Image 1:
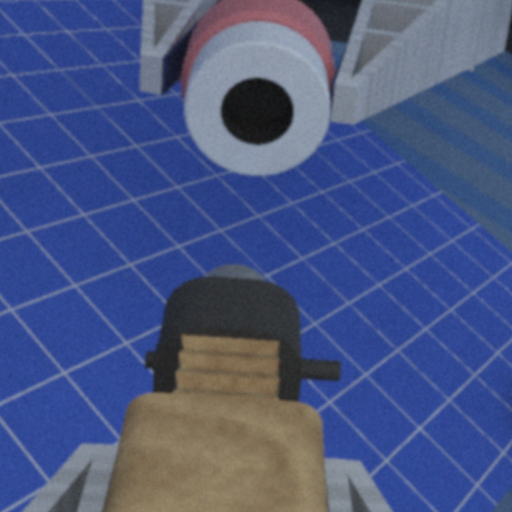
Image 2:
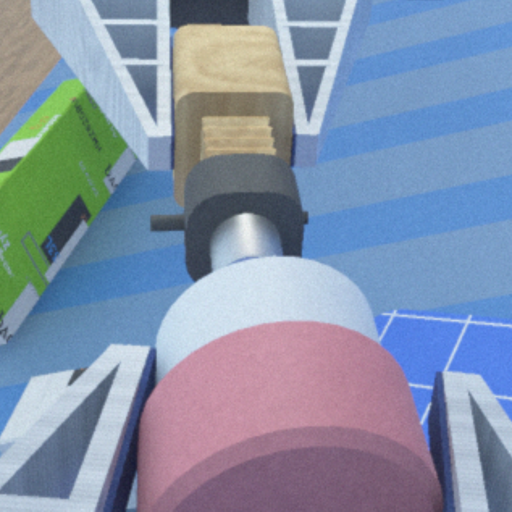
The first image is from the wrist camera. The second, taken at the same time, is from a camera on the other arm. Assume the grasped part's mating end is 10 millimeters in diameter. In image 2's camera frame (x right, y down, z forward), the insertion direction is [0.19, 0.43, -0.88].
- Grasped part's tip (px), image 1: [234, 294]
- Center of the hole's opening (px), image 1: [257, 111]
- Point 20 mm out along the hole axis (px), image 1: [254, 171]
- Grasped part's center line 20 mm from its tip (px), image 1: [226, 395]
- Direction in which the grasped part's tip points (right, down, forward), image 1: [-0.01, -0.40, 0.92]
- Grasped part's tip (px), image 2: [250, 284]
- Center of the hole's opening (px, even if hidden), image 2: [266, 341]
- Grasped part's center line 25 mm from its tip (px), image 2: [237, 180]
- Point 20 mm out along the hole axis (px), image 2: [250, 224]
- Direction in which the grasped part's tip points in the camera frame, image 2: [0.19, 0.43, -0.88]
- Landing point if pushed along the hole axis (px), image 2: [271, 445]
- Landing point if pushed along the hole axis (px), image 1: [241, 197]
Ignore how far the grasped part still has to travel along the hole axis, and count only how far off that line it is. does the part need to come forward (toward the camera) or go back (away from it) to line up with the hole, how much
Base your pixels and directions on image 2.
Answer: forward, 15.1 mm
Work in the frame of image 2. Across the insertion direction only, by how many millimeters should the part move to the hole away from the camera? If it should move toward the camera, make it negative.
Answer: -15.1 mm
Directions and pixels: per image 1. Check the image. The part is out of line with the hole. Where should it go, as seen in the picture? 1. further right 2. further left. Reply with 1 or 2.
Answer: 1
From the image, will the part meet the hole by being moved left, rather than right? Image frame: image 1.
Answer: No
